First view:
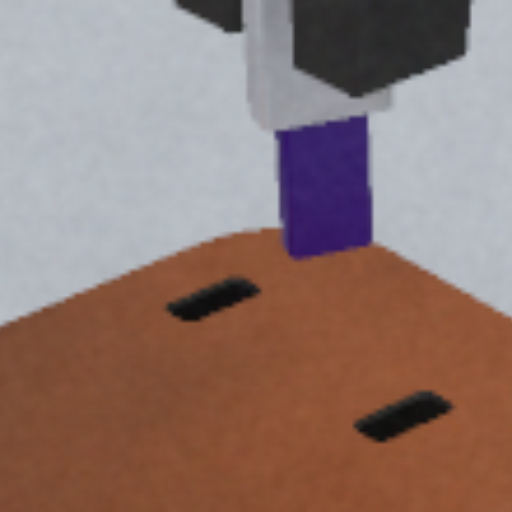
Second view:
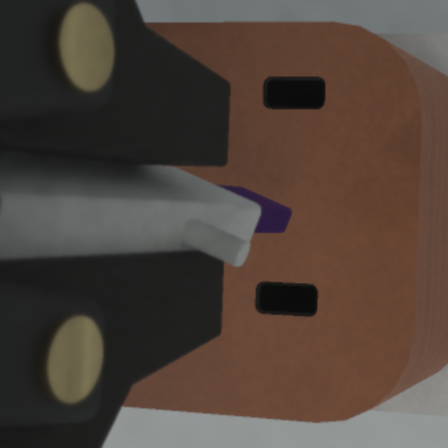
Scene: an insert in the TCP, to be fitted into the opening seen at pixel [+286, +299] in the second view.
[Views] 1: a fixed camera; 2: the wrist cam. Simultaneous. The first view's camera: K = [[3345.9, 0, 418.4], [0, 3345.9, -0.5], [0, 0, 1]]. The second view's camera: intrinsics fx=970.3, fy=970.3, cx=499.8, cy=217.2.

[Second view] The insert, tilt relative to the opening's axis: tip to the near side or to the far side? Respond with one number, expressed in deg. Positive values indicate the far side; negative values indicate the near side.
0
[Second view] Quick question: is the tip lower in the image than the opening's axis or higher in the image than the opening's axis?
higher
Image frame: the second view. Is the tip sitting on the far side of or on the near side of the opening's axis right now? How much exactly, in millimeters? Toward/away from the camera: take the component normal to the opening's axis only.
2.2 mm to the near side
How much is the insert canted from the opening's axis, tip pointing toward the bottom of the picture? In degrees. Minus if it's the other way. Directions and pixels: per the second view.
0
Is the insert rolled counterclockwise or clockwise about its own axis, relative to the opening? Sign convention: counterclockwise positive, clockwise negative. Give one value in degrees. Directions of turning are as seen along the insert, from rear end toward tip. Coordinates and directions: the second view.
-20
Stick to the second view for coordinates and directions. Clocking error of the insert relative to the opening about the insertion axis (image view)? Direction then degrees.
CW 20 deg
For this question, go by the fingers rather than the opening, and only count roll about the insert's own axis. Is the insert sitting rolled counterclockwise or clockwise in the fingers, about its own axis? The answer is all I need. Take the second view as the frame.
clockwise
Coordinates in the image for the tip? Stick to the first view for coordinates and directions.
(327, 244)
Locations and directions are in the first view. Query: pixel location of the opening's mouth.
(403, 415)
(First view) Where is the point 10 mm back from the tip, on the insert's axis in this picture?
(321, 111)
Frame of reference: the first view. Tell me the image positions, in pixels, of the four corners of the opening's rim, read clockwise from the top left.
(354, 424), (425, 391), (452, 407), (380, 441)
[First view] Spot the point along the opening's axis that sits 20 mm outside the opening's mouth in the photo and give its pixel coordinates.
(392, 146)
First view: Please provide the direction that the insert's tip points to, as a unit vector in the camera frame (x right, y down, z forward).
[0.03, 0.91, 0.42]
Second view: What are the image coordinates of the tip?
(262, 209)
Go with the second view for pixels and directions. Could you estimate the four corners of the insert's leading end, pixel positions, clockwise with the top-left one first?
(240, 185), (295, 209), (285, 234), (230, 209)
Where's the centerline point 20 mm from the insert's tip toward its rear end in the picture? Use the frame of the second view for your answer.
(139, 205)
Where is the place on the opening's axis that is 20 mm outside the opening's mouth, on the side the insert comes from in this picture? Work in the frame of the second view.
(183, 317)
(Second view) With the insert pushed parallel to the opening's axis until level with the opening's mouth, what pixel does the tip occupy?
(301, 211)
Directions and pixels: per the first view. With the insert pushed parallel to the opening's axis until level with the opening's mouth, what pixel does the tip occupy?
(333, 357)
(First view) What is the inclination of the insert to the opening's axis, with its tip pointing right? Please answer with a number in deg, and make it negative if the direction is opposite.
0
